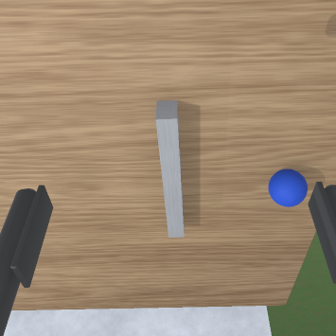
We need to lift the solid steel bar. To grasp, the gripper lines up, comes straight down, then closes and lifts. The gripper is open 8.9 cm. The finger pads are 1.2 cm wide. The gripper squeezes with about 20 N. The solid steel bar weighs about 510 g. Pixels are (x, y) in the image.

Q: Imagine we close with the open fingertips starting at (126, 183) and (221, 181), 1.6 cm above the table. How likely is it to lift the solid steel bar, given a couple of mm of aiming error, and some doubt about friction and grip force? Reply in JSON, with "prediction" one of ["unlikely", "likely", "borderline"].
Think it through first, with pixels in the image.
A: Way in: clear.
The fingers overlap it by 0.7 cm from their tips.
Width at the pads: 1.6 cm
Once gripped, the pads press on it head-on.
Weight: about 510 g
Center of mass: (172, 178), 0.0 cm horizontally from the middle of where it's gripped
The pads can hold that.
Answer: {"prediction": "likely"}
